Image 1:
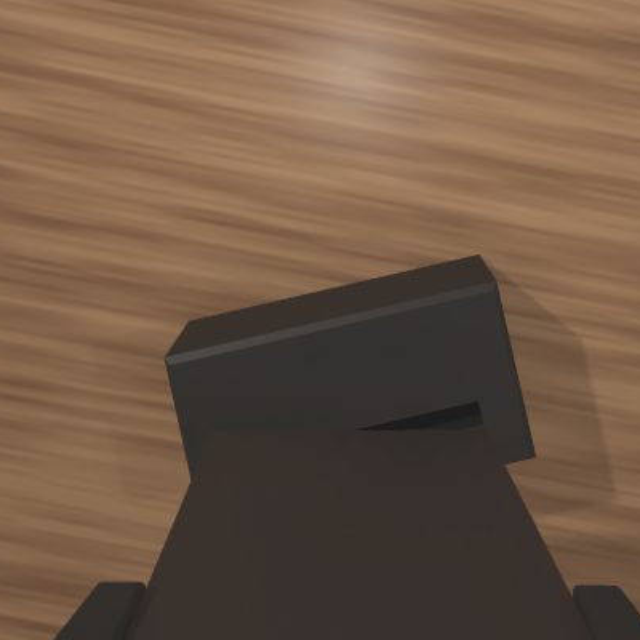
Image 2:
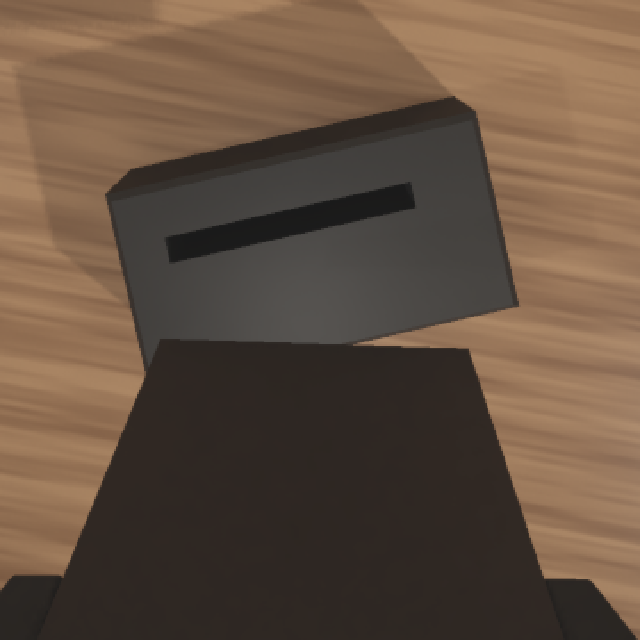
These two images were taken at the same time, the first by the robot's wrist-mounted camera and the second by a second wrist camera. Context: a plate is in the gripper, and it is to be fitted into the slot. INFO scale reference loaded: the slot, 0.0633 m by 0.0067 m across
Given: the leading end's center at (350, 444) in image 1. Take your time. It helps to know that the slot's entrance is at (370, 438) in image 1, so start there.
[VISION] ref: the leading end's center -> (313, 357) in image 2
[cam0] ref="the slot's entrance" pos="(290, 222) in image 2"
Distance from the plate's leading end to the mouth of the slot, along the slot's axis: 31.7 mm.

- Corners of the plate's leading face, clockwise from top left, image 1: (211, 431), (486, 428), (486, 458), (210, 461)
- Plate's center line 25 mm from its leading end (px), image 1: (353, 510)
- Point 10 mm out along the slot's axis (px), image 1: (371, 461)
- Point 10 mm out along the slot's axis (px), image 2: (289, 236)
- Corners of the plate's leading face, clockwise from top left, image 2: (160, 337), (468, 347), (466, 377), (161, 367)
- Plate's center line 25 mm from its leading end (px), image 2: (310, 449)
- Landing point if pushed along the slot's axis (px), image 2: (311, 291)
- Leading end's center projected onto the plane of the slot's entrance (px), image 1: (351, 376)
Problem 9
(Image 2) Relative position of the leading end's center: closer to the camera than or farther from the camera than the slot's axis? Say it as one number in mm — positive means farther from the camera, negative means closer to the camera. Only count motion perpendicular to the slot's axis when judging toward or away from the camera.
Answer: 17.3
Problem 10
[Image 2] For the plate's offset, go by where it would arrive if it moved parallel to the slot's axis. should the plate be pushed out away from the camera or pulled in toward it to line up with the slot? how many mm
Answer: pulled in toward the camera, 17.3 mm
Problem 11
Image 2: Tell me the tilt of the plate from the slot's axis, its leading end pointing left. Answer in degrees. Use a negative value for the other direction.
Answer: -2
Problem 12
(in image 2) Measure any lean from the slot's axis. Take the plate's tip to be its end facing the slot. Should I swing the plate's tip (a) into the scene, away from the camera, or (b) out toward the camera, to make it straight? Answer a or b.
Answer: a
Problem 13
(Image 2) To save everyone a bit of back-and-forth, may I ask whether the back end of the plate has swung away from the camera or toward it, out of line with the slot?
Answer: Away
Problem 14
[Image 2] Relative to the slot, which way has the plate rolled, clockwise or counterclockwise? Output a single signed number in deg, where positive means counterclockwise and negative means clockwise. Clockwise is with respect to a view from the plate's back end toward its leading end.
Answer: -14
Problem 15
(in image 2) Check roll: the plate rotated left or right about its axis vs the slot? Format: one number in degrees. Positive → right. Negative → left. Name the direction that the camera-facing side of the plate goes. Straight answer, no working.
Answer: 14
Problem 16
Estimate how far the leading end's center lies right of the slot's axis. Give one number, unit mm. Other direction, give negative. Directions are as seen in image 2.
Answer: 5.5
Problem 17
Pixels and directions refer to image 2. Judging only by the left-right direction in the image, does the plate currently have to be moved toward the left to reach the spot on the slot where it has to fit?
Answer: Yes
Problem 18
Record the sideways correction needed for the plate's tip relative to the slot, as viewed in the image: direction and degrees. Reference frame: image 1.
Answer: Right, 2°
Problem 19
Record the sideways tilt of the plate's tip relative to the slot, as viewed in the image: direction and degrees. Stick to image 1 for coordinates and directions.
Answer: Left, 2°
